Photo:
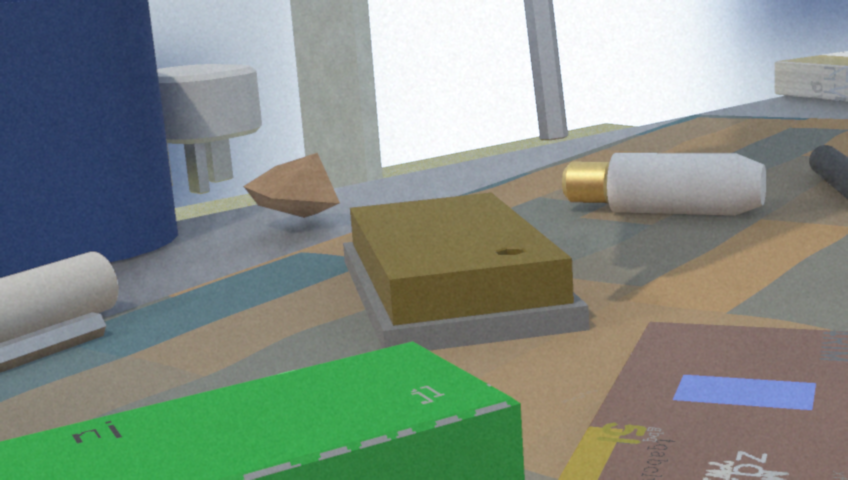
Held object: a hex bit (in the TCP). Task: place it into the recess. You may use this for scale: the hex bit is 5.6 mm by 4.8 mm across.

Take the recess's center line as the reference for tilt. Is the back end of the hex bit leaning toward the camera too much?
No
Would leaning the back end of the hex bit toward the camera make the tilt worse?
No
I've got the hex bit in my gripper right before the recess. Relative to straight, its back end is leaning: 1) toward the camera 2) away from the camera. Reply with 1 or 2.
2
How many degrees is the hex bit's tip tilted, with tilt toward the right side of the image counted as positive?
4.0°
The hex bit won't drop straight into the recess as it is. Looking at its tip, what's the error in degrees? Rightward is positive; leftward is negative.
+4.0°
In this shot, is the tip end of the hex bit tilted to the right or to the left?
It's tilted to the right.
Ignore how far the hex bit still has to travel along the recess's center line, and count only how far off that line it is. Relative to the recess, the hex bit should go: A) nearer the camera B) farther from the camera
B
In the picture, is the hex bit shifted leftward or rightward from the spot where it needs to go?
It's shifted rightward.
